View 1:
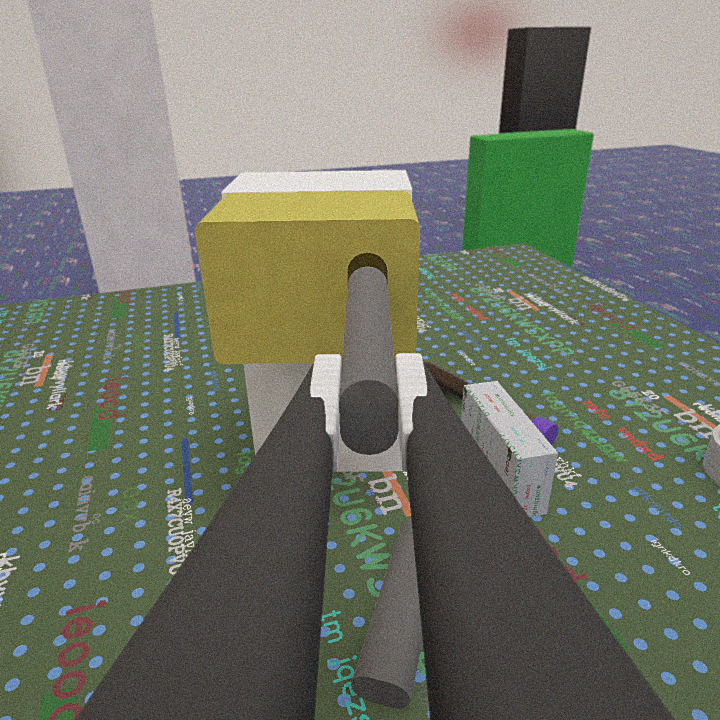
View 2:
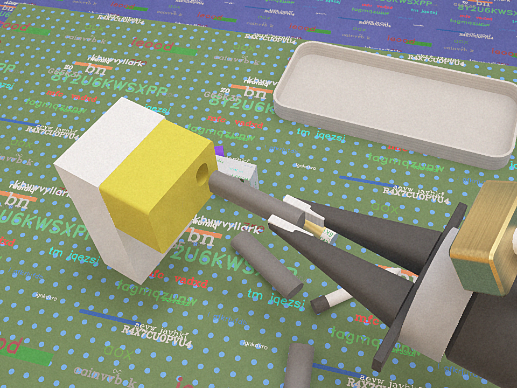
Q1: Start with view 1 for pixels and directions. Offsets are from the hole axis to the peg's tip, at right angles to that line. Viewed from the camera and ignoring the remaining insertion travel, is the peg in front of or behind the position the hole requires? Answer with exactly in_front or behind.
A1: behind
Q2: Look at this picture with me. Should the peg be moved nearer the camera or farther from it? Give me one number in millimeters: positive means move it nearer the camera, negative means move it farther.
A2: +0.8 mm
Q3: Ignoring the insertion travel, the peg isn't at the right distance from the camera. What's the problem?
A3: It's too far from the camera.
